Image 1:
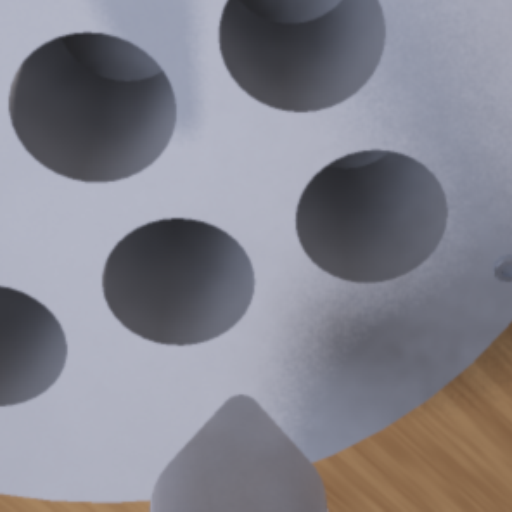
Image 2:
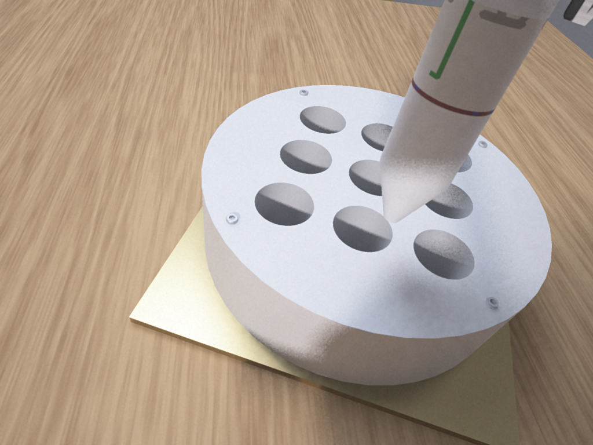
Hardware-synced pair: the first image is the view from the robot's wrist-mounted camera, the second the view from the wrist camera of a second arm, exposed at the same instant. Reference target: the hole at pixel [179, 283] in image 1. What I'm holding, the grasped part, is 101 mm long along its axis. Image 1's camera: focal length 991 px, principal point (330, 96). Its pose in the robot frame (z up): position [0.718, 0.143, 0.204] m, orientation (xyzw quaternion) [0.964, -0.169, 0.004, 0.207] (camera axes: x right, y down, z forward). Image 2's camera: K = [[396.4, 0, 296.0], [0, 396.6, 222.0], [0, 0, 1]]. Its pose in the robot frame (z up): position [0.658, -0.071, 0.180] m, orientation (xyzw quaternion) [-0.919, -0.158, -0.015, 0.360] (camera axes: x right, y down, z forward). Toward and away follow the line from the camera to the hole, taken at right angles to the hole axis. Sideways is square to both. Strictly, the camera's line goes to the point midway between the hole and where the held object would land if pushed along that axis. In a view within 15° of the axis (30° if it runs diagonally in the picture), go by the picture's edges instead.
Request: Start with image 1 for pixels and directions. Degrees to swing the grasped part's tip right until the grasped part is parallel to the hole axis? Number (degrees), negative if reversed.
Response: -1
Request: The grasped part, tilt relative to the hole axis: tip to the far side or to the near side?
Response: far side
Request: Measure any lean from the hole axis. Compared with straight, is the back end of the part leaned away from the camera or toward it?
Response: Toward the camera
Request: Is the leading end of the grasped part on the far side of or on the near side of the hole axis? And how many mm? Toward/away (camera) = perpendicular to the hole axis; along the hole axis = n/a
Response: far side, 8 mm
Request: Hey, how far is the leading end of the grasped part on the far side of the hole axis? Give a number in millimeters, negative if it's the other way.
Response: 8
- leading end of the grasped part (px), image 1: (240, 410)
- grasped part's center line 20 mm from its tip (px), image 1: (239, 496)
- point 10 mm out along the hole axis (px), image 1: (175, 317)
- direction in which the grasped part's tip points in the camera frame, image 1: [-0.08, -0.31, 0.95]
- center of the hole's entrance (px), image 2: (362, 227)
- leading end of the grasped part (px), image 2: (391, 217)
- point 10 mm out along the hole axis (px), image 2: (369, 212)
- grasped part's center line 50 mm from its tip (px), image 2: (452, 93)
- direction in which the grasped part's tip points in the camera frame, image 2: [-0.19, 0.71, 0.68]
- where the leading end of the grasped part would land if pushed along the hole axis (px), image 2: (374, 253)
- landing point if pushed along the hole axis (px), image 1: (241, 324)
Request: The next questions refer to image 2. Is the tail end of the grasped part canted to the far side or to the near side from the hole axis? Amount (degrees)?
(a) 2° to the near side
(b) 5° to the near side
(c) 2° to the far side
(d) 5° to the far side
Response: d
